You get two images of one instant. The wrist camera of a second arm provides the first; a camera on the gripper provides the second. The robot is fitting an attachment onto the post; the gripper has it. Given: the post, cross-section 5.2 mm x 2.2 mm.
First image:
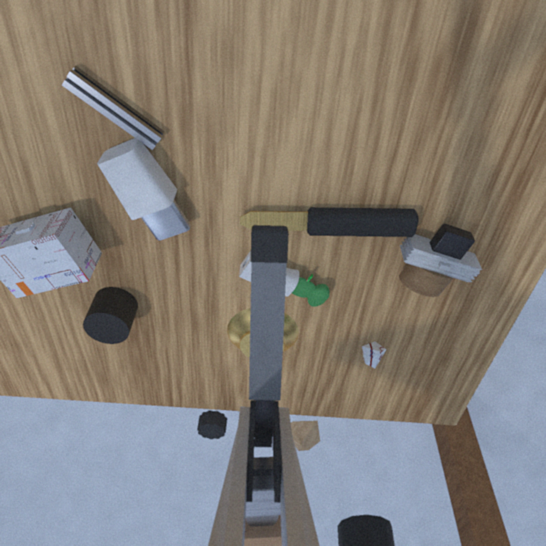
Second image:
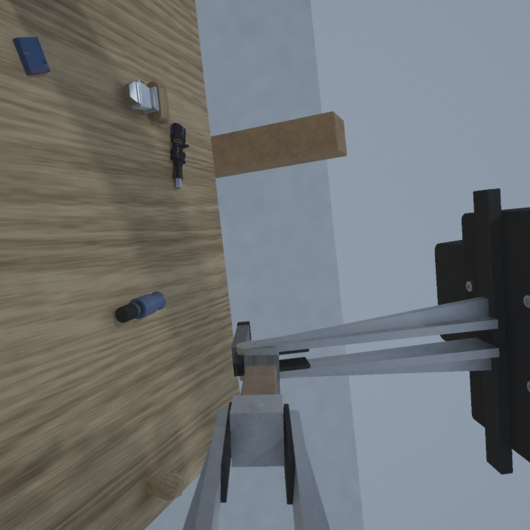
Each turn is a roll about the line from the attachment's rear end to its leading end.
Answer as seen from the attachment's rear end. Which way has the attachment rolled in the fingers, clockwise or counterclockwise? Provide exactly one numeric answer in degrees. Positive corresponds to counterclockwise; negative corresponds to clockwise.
4
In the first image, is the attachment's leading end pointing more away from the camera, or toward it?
Toward
